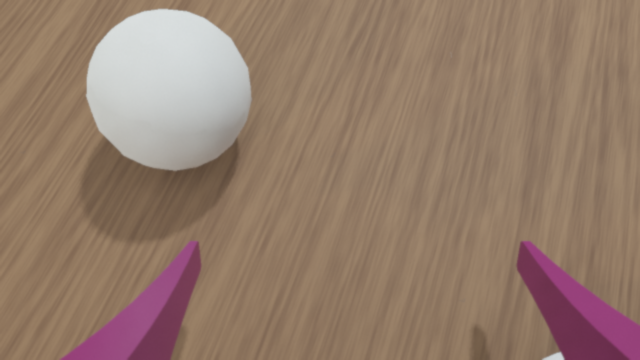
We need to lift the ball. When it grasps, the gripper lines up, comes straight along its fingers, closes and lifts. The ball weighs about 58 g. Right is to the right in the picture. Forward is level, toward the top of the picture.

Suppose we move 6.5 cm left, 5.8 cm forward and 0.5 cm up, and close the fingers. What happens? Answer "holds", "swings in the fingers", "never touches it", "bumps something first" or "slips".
holds

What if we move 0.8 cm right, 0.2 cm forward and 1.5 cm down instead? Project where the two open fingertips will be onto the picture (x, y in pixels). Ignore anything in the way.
(233, 263) and (526, 263)
